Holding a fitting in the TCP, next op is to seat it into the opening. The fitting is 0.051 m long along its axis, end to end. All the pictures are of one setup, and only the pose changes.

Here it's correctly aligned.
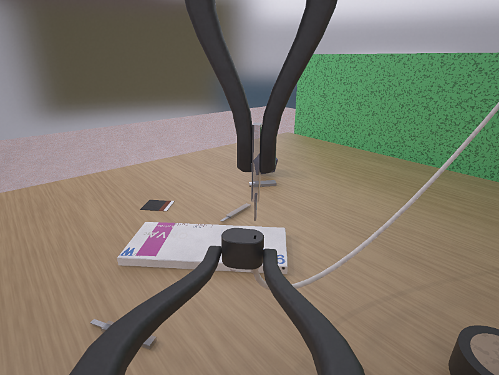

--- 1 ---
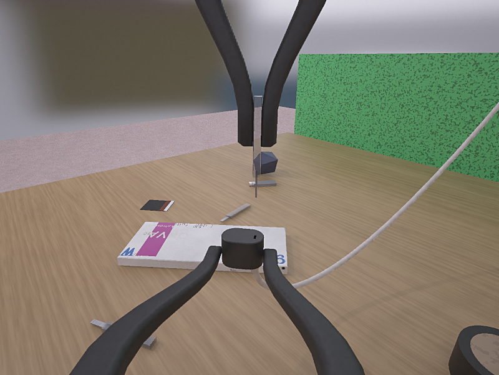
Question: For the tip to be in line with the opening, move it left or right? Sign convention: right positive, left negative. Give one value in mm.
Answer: 0
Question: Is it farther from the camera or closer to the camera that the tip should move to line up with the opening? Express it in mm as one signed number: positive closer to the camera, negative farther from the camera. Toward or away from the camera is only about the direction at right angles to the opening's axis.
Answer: 2

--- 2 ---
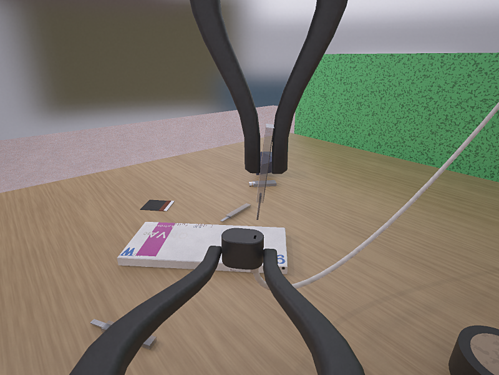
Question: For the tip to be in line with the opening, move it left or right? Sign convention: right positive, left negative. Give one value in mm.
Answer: -1
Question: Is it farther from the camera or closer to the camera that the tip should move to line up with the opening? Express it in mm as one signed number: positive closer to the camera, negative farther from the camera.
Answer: 2

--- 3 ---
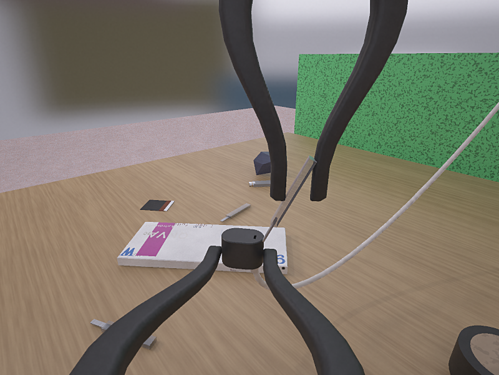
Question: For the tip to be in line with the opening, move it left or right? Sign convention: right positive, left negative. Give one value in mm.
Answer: -5
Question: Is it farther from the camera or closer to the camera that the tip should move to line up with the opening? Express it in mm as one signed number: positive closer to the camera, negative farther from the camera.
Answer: -5

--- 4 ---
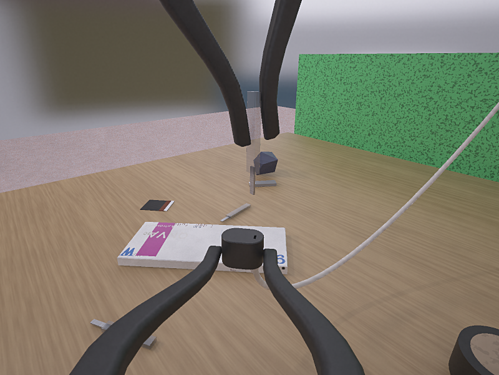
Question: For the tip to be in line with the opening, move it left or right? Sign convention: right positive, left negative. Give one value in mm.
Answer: 2
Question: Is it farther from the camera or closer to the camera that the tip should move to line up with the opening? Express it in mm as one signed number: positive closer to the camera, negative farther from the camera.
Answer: 1

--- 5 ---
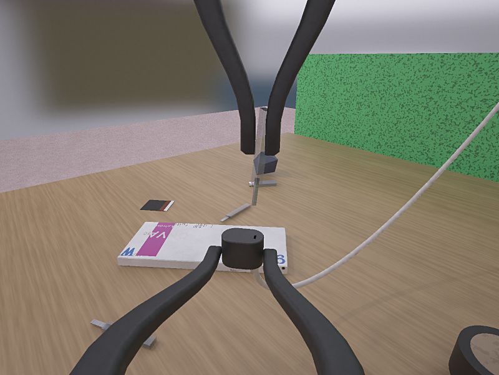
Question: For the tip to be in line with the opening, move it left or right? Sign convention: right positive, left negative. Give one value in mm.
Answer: 1
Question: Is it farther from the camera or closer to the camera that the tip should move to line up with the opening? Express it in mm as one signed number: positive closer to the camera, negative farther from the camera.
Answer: 1

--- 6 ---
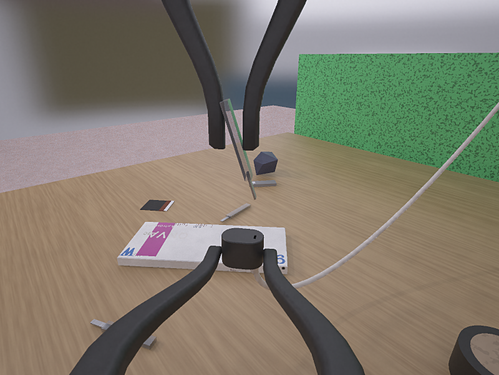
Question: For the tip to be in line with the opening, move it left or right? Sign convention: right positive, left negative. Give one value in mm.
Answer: 0
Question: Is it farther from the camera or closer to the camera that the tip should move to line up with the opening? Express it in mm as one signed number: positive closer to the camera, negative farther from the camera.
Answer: -1
